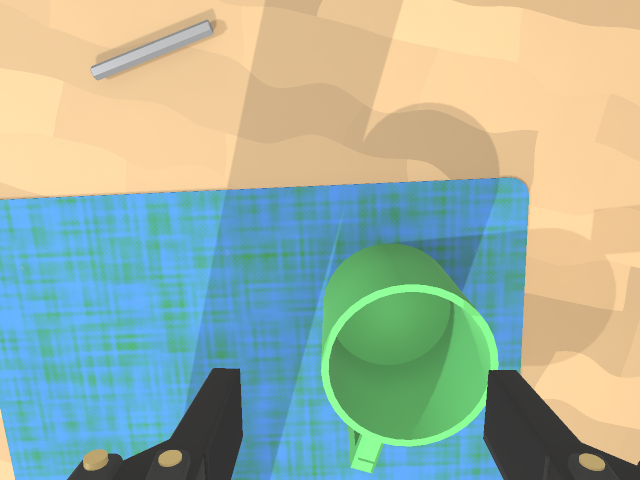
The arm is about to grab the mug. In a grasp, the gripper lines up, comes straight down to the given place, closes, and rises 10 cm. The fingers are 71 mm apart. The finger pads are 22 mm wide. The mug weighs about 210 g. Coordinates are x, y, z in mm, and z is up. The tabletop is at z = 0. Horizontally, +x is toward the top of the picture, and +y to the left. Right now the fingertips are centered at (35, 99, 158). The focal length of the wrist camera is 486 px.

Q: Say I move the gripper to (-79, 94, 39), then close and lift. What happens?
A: The fingers miss it, and close on air.
